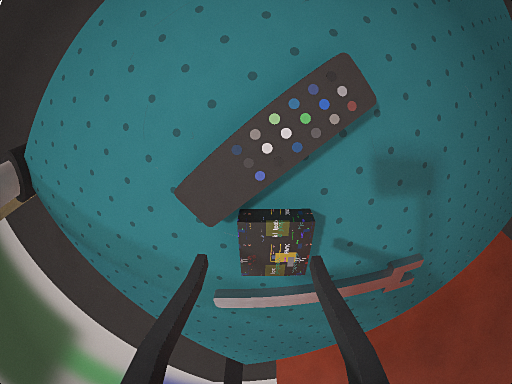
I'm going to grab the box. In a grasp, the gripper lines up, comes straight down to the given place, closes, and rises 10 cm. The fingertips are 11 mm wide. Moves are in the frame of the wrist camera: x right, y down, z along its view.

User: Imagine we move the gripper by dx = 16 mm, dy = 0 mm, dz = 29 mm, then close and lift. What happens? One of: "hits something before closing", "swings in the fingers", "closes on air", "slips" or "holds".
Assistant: holds
